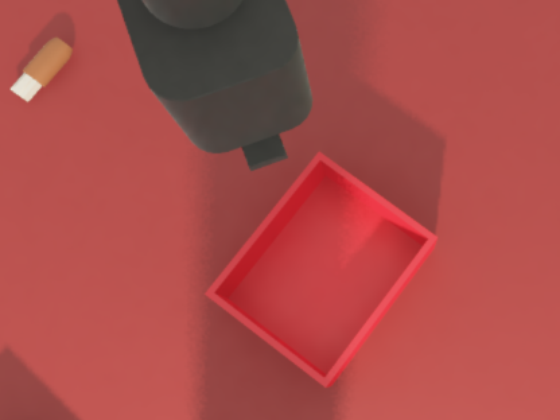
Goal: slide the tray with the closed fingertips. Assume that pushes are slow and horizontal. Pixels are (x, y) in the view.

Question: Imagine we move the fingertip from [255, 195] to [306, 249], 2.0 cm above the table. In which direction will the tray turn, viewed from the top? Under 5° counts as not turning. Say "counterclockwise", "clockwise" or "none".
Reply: none
